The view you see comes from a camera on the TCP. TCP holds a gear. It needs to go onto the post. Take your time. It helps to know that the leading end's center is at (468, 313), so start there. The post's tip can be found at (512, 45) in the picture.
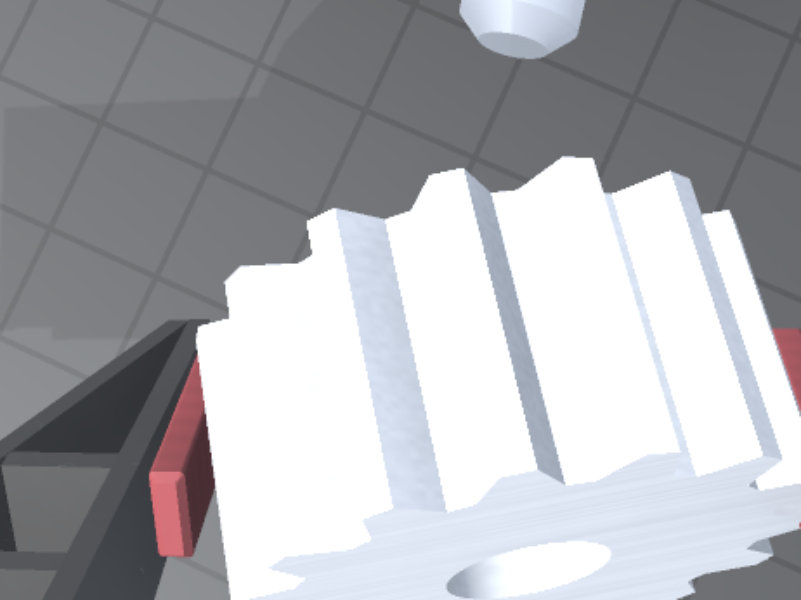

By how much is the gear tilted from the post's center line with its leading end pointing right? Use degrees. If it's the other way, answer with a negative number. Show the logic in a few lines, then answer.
Leading end at (468, 313)
10 mm back along its center line: (499, 446)
If it were straight, that would be at (435, 454)
The difference has a component of 58.6 px right
At about 14.88 px/mm, that's 58.6 / 14.88 = 3.9 mm
Its tail end leans asin(3.9 / 10) = 23° that way, so its leading end points left
Final answer: -23

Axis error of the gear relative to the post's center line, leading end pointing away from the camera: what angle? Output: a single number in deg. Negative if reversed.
21

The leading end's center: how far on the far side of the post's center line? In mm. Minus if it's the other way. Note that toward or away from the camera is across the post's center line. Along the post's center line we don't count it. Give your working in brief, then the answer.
Leading end at (468, 313), post at (512, 45)
Gap along the axis ≈ 19.7 mm
Pushed straight on, it lands at (529, 44)
Its miss has a component of 4.3 px closer to the camera
Scale that way ≈ 4.49 px/mm
Offset = 4.3 / 4.49 = 1.0 mm
Final answer: -1.0

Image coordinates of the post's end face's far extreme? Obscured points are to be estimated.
(510, 56)

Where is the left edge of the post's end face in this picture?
(478, 38)

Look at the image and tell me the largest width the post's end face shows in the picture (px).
70

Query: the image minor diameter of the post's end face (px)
22

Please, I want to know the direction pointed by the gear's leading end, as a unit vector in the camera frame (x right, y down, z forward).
[-0.17, -0.88, 0.45]

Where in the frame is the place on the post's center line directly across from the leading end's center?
(451, 311)
